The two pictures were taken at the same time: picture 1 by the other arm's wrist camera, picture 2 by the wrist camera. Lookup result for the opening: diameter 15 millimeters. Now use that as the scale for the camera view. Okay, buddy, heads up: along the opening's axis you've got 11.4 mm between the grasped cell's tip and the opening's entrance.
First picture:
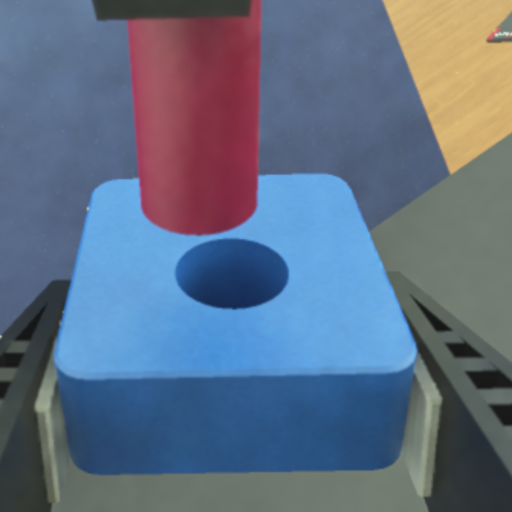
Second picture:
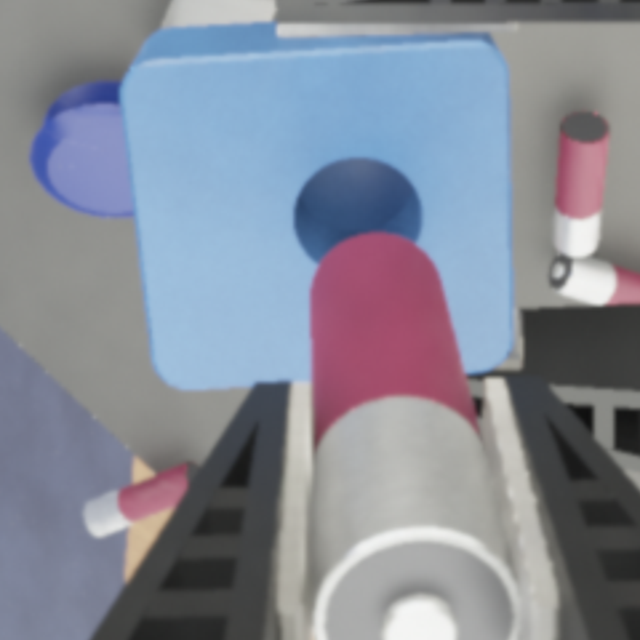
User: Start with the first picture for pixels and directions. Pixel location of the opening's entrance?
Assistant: (231, 271)

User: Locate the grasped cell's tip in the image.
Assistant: (199, 203)

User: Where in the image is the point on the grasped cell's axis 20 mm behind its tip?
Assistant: (194, 48)

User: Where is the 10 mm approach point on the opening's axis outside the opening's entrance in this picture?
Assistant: (231, 206)

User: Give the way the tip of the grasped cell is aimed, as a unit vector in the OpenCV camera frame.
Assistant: [0.04, 0.89, 0.46]

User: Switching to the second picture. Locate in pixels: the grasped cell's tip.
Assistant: (376, 293)

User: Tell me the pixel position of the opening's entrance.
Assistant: (358, 218)

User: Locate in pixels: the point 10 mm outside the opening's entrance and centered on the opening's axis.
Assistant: (360, 254)

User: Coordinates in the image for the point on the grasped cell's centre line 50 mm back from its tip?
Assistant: (418, 622)

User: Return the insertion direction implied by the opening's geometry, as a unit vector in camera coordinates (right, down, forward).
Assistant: [-0.02, -0.31, 0.95]

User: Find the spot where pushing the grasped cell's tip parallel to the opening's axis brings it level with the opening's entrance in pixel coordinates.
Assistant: (372, 249)

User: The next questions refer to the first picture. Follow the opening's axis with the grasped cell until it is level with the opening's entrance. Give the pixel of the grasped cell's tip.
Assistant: (201, 278)

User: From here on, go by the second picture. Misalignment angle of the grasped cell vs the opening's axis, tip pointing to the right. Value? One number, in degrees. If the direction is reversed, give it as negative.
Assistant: -1

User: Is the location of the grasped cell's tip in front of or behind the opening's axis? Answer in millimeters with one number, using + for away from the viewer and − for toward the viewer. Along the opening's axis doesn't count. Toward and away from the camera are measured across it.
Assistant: 4.1

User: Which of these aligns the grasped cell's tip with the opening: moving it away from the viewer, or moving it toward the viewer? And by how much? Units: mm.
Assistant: Toward, 4.1 mm
